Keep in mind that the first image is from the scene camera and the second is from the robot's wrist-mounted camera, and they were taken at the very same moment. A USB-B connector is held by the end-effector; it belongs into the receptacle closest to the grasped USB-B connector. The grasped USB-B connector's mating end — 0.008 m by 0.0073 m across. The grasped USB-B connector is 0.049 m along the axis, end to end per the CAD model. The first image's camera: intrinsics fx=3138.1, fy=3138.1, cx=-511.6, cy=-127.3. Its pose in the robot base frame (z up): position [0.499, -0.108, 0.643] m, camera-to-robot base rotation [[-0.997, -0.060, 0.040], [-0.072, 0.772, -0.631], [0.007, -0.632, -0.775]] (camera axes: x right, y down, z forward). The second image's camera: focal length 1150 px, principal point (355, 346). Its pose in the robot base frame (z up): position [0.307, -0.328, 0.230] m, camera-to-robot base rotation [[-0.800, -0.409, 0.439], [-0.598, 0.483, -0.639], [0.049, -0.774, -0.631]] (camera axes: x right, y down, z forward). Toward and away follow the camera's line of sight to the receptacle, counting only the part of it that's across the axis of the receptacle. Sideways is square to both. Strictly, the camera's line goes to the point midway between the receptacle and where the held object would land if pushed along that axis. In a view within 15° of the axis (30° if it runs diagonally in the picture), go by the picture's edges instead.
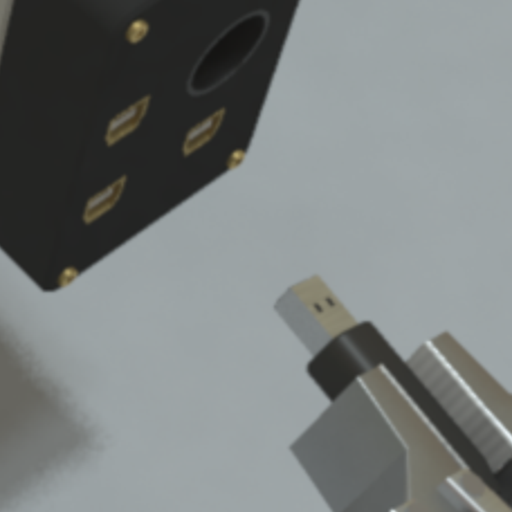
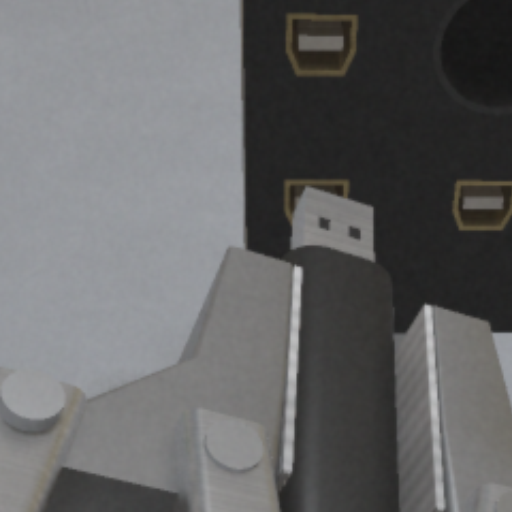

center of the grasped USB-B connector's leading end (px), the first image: (292, 291)
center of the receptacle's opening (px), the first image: (126, 122)
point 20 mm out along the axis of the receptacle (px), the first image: (202, 194)
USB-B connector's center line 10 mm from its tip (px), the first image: (329, 335)
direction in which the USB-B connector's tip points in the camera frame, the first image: [-0.54, -0.73, 0.43]
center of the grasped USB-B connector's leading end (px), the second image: (328, 218)
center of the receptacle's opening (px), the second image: (321, 45)
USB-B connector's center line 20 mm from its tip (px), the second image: (325, 345)
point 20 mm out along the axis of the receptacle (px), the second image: (328, 111)
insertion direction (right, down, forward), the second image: [-0.07, -0.63, 0.77]
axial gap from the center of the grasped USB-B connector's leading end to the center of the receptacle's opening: 0.044 m
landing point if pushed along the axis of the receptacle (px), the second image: (311, 49)
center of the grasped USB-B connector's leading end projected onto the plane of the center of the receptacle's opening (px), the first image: (120, 128)
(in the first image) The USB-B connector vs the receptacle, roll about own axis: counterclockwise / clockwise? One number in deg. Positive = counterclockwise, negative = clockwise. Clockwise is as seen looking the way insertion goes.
-19.0
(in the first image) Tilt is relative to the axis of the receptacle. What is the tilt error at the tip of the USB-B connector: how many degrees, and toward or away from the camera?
4.1° toward the camera
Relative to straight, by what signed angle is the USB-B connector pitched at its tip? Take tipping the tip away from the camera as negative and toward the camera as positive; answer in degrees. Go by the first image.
+4.1°
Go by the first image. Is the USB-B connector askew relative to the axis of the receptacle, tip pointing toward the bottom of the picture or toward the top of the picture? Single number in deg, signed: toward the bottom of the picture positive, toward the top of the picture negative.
-7.0
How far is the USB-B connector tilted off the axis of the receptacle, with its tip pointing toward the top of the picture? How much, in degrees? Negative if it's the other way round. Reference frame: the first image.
7.0
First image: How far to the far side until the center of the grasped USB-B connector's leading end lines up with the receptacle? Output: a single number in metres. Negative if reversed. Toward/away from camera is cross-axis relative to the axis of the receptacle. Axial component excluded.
0.000
